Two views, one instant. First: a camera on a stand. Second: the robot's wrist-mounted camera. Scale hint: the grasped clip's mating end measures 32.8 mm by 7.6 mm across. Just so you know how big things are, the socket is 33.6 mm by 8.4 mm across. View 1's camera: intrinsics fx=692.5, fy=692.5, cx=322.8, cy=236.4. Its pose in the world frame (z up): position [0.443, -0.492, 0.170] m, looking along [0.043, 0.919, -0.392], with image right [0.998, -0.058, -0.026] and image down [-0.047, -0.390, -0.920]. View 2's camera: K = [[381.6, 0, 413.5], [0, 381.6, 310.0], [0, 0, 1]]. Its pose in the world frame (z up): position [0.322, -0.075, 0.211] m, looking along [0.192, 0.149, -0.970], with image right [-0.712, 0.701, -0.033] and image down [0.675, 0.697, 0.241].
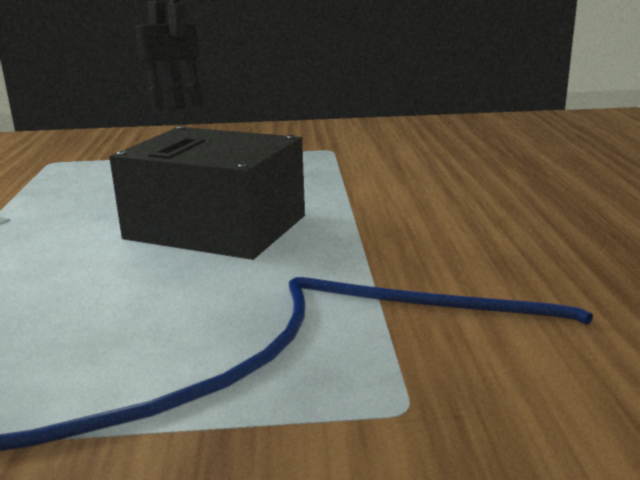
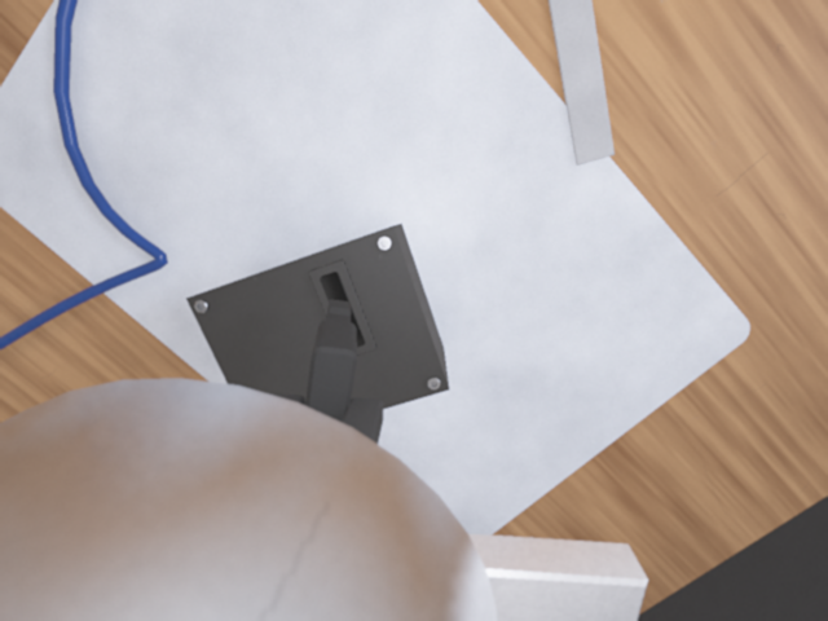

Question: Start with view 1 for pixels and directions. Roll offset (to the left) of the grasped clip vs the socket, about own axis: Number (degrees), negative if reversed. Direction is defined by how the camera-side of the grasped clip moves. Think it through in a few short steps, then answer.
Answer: Across its tip, its midline runs from (155, 111) to (199, 106)
Matched to the socket, that would run from (163, 110) to (191, 107)
So it's rolled about 30° to the left
Answer: 30

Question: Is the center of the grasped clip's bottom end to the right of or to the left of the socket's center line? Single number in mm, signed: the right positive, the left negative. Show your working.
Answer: Tip at (178, 108), socket at (177, 145)
Gap along the axis ≈ 21.8 mm
Pushed straight in, it lands at (182, 143)
Its miss has a component of 4.9 px to the right
Scale that way ≈ 1.64 px/mm
Offset = 4.9 / 1.64 = 3.0 mm
Answer: 3.0

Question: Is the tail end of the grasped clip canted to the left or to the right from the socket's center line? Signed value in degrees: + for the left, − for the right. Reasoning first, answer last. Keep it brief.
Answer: Tip at (178, 108)
30 mm back along its center line: (170, 58)
If it were straight, that would be at (172, 58)
The difference has a component of 2.1 px to the left
At about 1.7 px/mm, that's 2.1 / 1.7 = 1.2 mm
Its tail end leans asin(1.2 / 30) = 2° that way, so its tip points to the right
Answer: 2

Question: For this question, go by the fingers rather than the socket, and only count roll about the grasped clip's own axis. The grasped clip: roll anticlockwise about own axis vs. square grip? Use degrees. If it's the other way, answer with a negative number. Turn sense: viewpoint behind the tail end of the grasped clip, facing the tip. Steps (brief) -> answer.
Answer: Across its tip, its midline runs from (155, 111) to (199, 106)
Square in the fingers, that would run from (157, 111) to (197, 106)
So it's rolled about 10° clockwise
Answer: -10

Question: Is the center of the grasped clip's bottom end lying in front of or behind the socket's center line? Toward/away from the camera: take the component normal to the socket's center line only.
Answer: Behind

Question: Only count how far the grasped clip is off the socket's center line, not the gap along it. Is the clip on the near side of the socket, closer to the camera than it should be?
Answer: No

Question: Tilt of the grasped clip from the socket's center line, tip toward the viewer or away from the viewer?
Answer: Toward

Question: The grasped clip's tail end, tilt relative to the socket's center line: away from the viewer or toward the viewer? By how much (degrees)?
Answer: 11° away

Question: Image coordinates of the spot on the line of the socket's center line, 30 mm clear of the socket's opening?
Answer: (171, 97)

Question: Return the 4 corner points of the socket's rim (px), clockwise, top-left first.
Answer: (155, 152), (186, 138), (197, 139), (167, 153)

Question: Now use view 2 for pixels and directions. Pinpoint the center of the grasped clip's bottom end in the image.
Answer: (334, 338)

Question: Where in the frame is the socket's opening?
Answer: (342, 311)

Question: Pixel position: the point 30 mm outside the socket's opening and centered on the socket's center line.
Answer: (324, 332)

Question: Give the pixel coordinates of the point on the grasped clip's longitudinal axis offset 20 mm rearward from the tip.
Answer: (332, 363)

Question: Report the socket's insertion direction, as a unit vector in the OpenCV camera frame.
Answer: [0.03, -0.24, 0.97]

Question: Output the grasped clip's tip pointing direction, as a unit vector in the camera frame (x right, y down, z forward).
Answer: [-0.15, -0.32, 0.94]

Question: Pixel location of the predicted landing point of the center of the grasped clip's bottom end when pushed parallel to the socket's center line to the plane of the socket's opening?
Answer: (347, 322)

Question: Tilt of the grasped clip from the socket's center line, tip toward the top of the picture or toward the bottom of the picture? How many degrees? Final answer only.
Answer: 5° up

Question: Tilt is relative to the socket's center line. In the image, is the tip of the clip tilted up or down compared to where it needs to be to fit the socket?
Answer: up
